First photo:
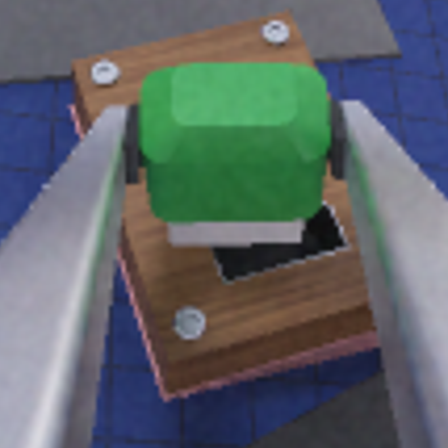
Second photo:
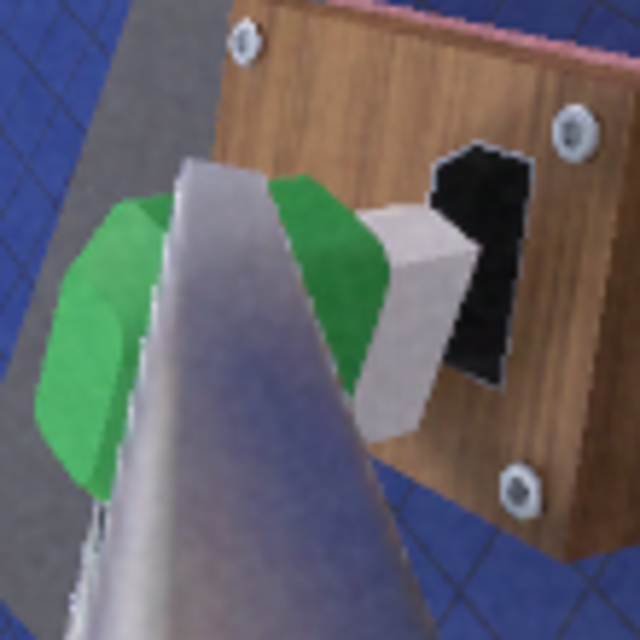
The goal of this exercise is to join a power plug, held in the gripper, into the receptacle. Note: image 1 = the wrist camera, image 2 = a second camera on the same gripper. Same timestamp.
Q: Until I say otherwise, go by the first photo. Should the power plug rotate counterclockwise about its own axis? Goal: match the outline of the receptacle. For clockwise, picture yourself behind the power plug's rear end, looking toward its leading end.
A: yes
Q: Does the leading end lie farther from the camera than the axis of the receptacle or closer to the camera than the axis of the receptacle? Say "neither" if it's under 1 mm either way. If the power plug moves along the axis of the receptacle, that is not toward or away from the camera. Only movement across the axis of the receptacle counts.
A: neither
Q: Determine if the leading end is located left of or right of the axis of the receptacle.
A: left
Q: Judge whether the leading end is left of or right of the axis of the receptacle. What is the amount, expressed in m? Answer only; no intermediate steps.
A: left, 0.0078 m
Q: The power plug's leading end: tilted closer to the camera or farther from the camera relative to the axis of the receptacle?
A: farther
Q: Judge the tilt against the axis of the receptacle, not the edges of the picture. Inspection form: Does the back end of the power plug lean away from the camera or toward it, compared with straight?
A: The back end leans 3° toward the camera.
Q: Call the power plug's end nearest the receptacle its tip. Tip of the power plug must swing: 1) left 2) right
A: 1
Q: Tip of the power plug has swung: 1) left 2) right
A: 2
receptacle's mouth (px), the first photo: [273, 231]
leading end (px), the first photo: [235, 211]
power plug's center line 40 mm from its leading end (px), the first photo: [234, 100]
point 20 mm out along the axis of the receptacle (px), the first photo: [287, 179]
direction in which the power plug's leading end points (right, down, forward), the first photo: [0.01, 0.54, 0.84]
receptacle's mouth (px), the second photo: [469, 257]
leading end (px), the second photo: [409, 304]
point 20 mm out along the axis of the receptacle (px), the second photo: [329, 265]
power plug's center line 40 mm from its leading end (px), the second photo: [97, 372]
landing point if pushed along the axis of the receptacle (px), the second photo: [432, 302]
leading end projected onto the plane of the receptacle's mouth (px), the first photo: [233, 219]
